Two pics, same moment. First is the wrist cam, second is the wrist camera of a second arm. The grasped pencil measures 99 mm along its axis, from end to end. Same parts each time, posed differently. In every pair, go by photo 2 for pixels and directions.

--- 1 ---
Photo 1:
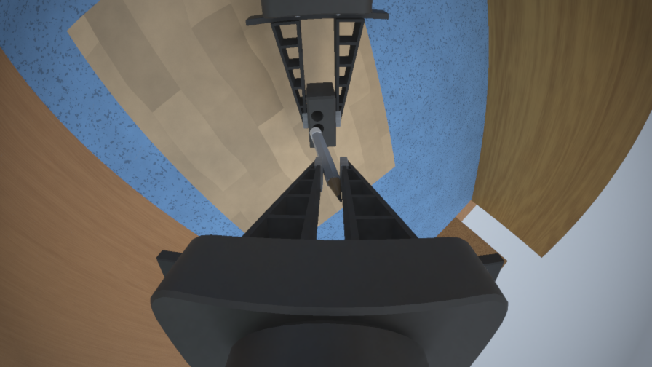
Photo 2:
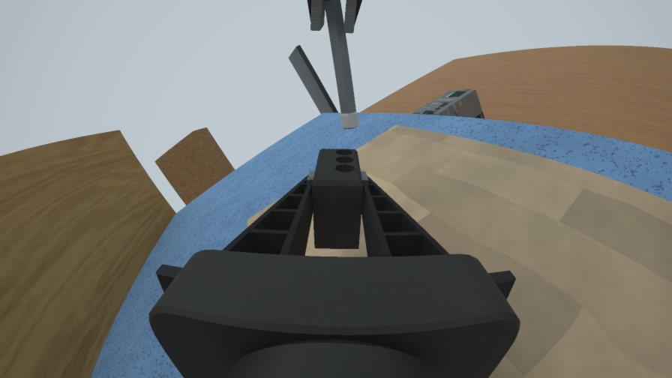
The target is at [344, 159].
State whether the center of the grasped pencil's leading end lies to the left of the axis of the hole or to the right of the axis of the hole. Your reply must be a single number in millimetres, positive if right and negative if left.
3
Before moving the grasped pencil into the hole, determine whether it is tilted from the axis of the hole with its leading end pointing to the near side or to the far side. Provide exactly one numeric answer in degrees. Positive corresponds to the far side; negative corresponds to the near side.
1
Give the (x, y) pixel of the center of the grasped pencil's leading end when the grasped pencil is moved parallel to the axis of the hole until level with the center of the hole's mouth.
[349, 165]
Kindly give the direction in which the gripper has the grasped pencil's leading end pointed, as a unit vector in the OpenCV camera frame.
[0.14, 0.88, 0.46]
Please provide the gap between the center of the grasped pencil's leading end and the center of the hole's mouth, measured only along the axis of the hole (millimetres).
26

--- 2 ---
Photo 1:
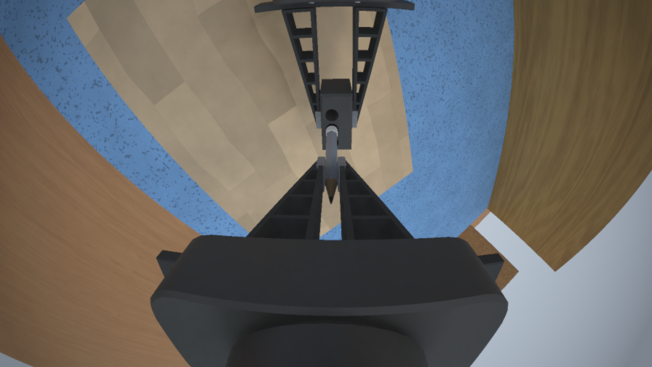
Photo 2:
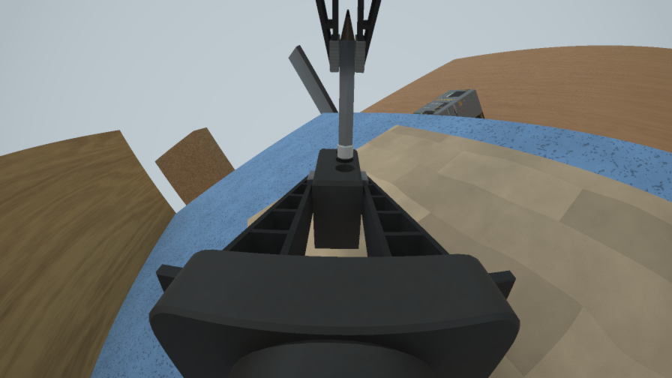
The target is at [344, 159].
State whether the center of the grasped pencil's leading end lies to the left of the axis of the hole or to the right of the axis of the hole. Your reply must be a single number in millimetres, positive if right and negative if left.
0
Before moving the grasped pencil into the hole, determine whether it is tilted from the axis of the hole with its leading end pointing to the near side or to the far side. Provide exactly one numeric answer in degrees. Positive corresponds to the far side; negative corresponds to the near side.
0
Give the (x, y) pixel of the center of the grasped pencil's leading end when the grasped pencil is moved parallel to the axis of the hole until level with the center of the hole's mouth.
[345, 159]
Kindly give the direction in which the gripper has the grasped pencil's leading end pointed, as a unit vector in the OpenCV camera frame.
[-0.01, 0.89, 0.46]
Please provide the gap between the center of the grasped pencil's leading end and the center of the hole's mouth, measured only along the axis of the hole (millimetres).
2
